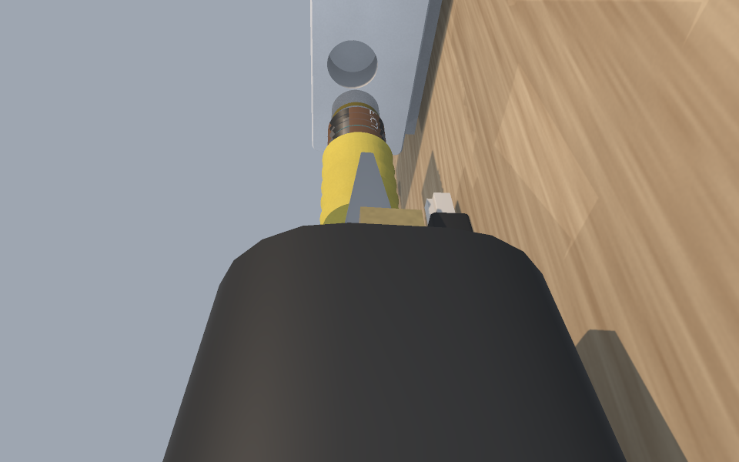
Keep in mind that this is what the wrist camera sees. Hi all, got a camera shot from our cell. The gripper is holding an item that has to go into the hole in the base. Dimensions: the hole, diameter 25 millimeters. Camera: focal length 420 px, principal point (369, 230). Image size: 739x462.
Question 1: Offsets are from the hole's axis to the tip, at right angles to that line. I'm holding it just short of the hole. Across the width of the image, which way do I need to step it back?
To the left.

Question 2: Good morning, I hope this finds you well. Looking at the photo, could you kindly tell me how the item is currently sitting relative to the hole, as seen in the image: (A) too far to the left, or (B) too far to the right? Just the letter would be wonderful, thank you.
B

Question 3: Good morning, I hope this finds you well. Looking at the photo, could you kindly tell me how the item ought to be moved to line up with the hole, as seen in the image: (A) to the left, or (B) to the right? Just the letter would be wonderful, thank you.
A

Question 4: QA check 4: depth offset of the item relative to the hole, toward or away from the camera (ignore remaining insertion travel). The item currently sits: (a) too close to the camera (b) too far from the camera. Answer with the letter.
b

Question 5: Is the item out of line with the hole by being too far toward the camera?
No
